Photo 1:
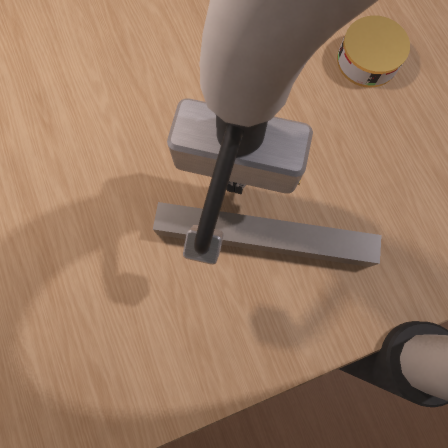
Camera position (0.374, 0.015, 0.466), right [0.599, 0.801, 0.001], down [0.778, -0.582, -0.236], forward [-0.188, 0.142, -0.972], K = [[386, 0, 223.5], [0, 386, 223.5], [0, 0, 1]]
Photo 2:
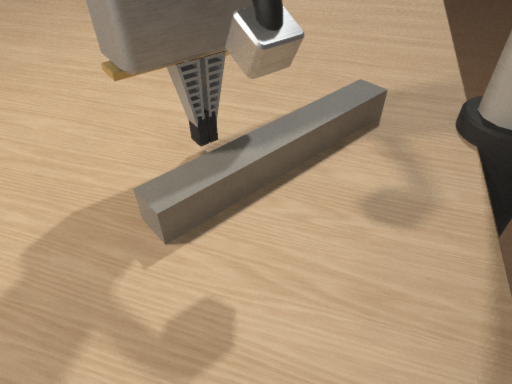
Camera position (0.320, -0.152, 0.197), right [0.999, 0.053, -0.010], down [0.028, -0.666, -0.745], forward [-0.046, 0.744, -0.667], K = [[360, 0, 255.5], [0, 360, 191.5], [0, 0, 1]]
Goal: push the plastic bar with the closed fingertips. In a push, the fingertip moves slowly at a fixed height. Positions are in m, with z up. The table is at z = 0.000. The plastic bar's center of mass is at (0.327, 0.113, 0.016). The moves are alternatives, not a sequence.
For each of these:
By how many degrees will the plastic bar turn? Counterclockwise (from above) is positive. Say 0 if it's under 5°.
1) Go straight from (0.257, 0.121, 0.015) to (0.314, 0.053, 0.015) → 25
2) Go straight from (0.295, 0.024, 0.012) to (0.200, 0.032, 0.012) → -16
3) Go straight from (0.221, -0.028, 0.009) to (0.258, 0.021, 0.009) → 0
